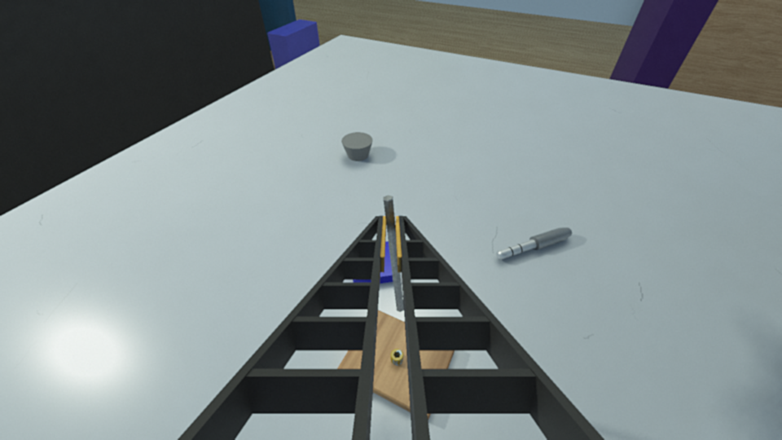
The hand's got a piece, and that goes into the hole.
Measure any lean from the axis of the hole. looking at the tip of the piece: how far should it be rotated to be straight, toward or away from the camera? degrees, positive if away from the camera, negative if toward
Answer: +6°
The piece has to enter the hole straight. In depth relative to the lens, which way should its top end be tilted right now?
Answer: Toward the lens
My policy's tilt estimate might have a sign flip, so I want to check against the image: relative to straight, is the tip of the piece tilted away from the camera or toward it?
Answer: The tip is tilted toward the camera.
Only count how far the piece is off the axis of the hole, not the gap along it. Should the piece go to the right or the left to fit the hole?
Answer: It should go to the left.
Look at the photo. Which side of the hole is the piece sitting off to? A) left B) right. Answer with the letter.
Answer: B
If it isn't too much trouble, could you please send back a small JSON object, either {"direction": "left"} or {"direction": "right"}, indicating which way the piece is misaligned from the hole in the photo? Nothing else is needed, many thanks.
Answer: {"direction": "right"}
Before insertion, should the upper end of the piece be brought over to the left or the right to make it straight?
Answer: right
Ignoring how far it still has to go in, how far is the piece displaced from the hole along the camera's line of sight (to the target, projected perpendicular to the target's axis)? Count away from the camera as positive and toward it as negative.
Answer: +1.4 mm
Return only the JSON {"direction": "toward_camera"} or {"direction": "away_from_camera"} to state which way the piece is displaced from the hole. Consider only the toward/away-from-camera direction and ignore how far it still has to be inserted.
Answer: {"direction": "away_from_camera"}
